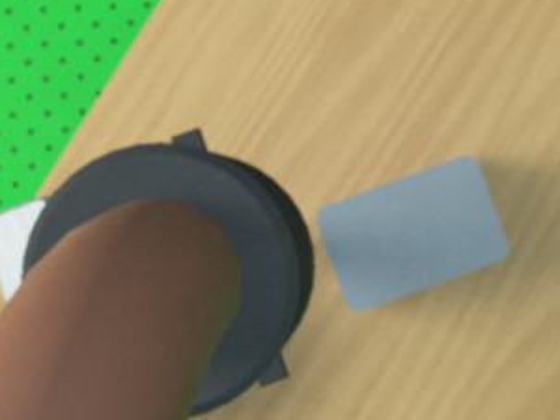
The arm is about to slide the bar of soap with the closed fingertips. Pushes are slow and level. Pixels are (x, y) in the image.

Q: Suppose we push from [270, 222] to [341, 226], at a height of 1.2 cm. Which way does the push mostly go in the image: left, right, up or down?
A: right

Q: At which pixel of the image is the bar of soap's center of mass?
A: [411, 232]

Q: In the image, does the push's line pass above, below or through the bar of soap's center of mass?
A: Through it

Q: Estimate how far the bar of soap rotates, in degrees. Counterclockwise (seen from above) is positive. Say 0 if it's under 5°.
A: 0
